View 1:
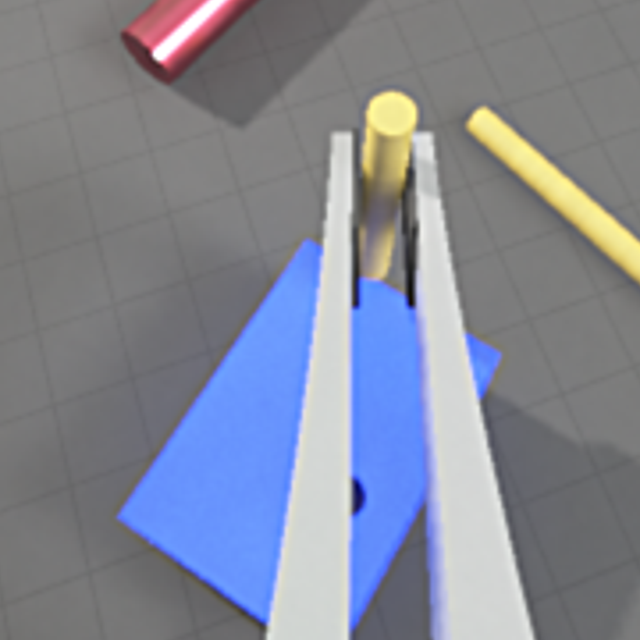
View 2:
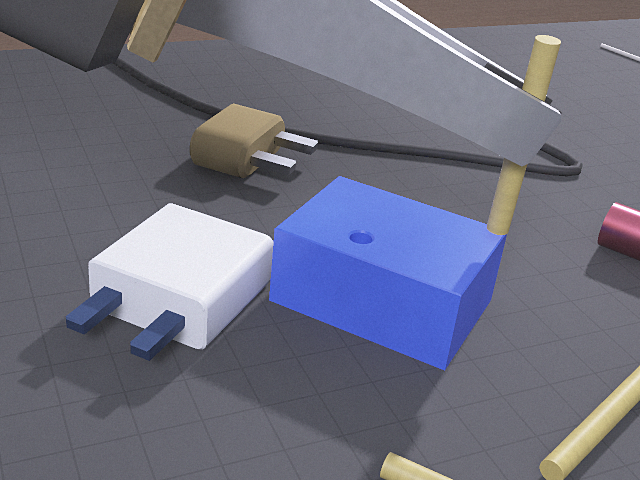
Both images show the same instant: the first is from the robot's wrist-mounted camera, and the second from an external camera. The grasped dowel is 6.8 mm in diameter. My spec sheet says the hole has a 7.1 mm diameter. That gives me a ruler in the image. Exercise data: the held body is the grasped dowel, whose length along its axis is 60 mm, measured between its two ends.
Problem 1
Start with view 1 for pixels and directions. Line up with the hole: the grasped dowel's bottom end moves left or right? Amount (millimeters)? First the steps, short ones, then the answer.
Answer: Bottom at (370,264), hole at (346,496)
Gap along the axis ≈ 7.7 mm
Pushed straight in, it lands at (370,278)
Its miss has a component of 23.8 px right
Scale that way ≈ 5.32 px/mm
Offset = 23.8 / 5.32 = 4.5 mm
Answer: left, 4.5 mm

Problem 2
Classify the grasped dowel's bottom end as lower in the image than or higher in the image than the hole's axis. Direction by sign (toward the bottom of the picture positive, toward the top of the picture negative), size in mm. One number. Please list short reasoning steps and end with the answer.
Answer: Bottom at (370,264), hole at (346,496)
Gap along the axis ≈ 7.7 mm
Pushed straight in, it lands at (370,278)
Its miss has a component of 217.7 px toward the top of the picture
Scale that way ≈ 5.38 px/mm
Offset = 217.7 / 5.38 = 40.5 mm
Answer: -40.5

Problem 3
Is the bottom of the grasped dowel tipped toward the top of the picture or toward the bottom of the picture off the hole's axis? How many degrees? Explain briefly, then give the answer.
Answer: Bottom at (370,264)
50 mm back along its center line: (387,146)
If it were straight, that would be at (375,150)
The difference has a component of 4.2 px toward the top of the picture
At about 5.98 px/mm, that's 4.2 / 5.98 = 0.7 mm
Its tail end leans asin(0.7 / 50) = 1° that way, so its bottom points toward the bottom of the picture
Answer: down, 1°

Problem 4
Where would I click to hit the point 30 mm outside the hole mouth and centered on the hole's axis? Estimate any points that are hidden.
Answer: (345,465)

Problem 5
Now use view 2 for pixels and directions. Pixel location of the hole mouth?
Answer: (361,236)

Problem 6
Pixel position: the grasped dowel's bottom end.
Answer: (497,229)

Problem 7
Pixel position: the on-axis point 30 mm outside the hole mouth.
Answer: (373,148)

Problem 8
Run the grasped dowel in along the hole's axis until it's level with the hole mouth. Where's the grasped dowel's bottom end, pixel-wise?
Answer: (492,250)
